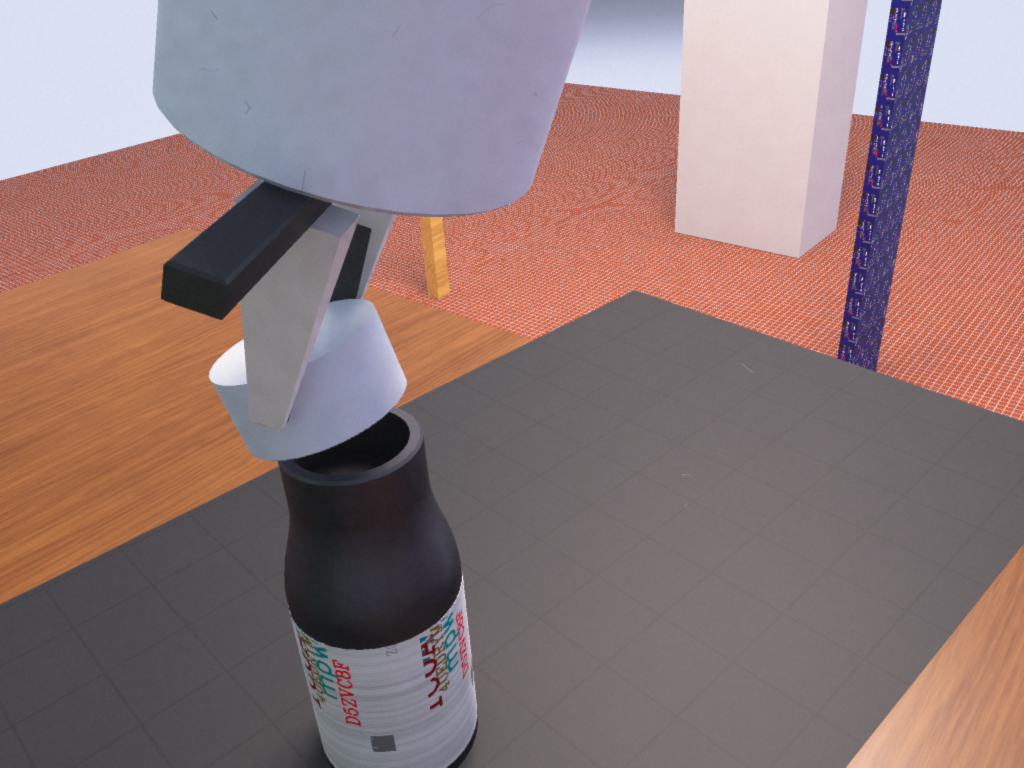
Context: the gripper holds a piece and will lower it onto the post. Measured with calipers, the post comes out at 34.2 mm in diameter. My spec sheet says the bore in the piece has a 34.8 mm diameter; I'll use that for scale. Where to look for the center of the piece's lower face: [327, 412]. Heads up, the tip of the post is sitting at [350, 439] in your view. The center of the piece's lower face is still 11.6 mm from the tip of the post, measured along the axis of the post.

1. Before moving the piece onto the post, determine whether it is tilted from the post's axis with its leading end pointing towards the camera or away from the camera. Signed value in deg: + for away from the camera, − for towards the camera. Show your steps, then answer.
Leading end at [327, 412]
10 mm back along its center line: [309, 373]
If it were straight, that would be at [320, 373]
The difference has a component of 2.9 px away from the camera
At about 2.16 px/mm, that's 2.9 / 2.16 = 1.3 mm
Its rear end leans asin(1.3 / 10) = 7° that way, so its leading end points towards the camera
=> -7

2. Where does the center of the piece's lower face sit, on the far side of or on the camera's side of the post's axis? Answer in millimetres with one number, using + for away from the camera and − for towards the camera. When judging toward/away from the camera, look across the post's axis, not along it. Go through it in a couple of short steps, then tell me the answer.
Leading end at [327, 412], post at [350, 439]
Gap along the axis ≈ 11.6 mm
Pushed straight on, it lands at [336, 454]
Its miss has a component of 12.3 px towards the camera
Scale that way ≈ 2.35 px/mm
Offset = 12.3 / 2.35 = 5.2 mm
=> -5.2

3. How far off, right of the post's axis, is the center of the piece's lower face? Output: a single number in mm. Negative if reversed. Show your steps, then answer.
Leading end at [327, 412], post at [350, 439]
Gap along the axis ≈ 11.6 mm
Pushed straight on, it lands at [336, 454]
Its miss has a component of 16.8 px left
Scale that way ≈ 4.41 px/mm
Offset = 16.8 / 4.41 = 3.8 mm
=> -3.8
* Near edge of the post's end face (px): [358, 479]
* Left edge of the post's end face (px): [279, 453]
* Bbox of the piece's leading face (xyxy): [248, 368, 406, 461]
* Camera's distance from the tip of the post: 20.8 cm
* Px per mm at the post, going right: 4.3
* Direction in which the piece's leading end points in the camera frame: [0.32, 0.85, 0.42]
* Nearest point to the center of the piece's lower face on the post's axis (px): [342, 397]
